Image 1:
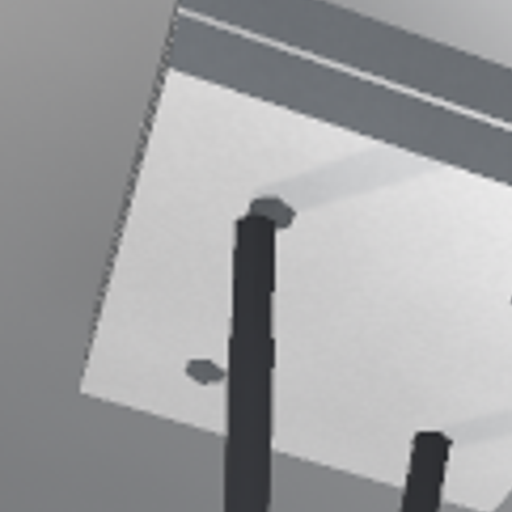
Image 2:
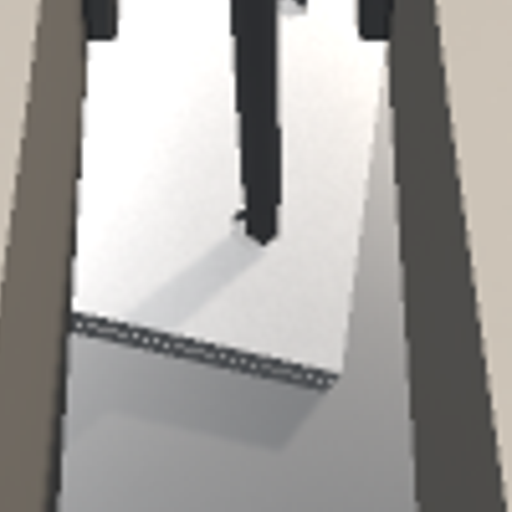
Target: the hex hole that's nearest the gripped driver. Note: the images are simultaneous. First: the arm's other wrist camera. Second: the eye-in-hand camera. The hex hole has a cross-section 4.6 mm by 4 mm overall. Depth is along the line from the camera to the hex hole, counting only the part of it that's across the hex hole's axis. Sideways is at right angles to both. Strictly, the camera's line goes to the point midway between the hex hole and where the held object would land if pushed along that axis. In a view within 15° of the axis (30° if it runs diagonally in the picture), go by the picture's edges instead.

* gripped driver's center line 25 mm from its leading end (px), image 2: [259, 146]
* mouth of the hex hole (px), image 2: [250, 227]
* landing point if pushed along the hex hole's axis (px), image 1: [258, 209]
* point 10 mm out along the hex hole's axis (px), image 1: [251, 325]
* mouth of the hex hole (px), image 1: [270, 213]
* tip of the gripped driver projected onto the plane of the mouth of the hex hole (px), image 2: [261, 230]
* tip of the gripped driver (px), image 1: [255, 225]
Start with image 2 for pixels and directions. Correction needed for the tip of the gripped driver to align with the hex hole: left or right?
left
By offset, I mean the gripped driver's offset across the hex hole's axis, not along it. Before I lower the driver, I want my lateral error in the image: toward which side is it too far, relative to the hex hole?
The right.
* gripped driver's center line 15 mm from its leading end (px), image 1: [249, 399]
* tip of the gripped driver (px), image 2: [263, 226]
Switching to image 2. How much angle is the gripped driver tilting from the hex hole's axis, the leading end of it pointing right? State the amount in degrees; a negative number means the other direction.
8
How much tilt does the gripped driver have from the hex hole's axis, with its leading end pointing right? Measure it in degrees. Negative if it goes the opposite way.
8
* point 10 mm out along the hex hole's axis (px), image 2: [263, 201]
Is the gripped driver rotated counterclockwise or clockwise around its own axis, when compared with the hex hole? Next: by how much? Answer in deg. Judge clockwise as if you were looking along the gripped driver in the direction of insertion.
Unclear from this view: somewhere between 2° counterclockwise and 31° counterclockwise. A closer look or another angle would help.
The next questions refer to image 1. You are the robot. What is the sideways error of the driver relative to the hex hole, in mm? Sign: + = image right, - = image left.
-1.2 mm
